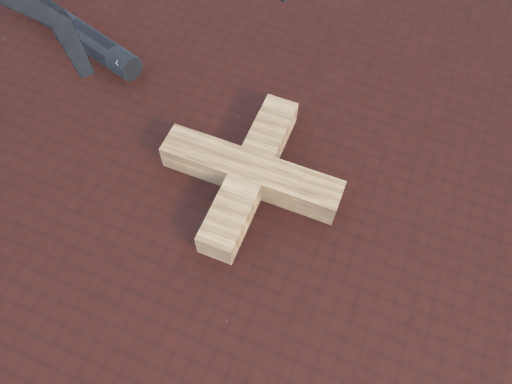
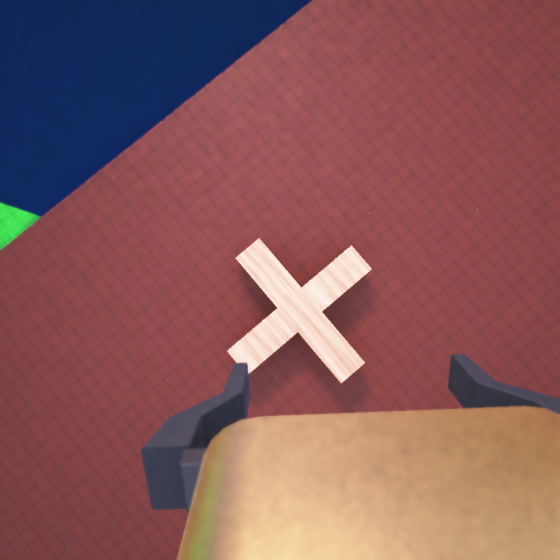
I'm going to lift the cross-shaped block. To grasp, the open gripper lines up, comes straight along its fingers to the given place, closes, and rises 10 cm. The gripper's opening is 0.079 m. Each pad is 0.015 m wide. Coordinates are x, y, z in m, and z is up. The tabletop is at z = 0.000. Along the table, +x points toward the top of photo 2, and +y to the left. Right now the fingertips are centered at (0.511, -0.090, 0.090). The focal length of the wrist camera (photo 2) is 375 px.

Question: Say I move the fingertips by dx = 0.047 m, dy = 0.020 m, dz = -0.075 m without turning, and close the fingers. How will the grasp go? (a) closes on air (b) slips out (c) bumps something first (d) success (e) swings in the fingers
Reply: c
